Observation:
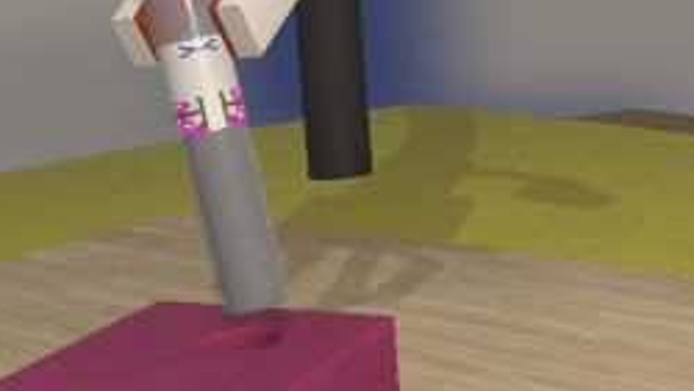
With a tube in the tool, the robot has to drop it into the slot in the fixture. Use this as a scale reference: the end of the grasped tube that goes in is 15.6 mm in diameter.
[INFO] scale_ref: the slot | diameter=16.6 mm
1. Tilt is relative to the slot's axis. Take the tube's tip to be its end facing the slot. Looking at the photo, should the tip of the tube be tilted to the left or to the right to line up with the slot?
To the left.
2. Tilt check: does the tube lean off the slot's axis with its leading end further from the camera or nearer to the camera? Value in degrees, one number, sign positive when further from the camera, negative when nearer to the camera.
-4.7
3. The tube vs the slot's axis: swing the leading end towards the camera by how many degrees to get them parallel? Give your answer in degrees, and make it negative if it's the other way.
-4.7
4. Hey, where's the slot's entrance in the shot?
[244, 339]
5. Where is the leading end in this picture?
[256, 304]
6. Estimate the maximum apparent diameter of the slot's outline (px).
74
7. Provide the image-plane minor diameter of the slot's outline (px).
23
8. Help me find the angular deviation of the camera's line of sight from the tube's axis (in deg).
78.8
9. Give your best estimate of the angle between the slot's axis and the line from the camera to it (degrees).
72.3
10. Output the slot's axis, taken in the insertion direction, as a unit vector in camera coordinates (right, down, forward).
[0.08, 0.94, 0.32]
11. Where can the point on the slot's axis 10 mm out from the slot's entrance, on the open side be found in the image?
[238, 296]
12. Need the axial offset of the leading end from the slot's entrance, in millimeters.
7
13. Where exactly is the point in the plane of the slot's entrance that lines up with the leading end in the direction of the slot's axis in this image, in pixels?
[260, 336]
